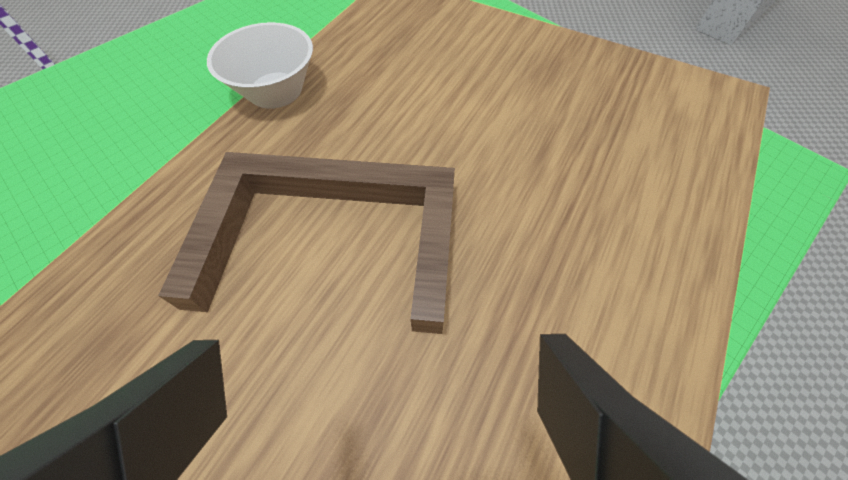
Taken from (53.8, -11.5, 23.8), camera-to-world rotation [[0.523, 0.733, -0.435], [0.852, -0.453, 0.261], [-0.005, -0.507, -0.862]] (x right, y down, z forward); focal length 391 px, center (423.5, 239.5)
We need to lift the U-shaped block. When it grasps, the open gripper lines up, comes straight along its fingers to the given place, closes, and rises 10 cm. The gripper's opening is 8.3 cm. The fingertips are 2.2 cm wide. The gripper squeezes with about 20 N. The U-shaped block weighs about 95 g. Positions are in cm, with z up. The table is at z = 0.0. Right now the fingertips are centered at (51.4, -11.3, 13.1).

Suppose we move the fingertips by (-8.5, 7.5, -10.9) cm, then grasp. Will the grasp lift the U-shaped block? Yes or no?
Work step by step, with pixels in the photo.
Open fingertips: (372, 233) and (500, 231)
Their height above the table: 2.2 cm
Way in: clear.
The fingers overlap it by 1.1 cm from their tips.
Width at the pads: 2.0 cm
Once gripped, the pads press on it about 5° from head-on.
Weight: about 95 g
Center of mass: (330, 213)
The pads can hold that.
Answer: Yes

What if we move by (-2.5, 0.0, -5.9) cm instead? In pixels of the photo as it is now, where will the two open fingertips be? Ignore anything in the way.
(268, 353) and (464, 350)

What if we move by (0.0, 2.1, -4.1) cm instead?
(329, 370) and (554, 366)

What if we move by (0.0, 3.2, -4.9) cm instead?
(358, 360) and (569, 356)

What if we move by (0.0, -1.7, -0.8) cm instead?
(174, 418) and (482, 413)

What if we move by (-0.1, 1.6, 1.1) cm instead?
(263, 332) and (595, 326)

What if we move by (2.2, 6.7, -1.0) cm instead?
(476, 330) and (748, 326)

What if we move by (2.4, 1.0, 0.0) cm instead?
(294, 441) and (633, 435)
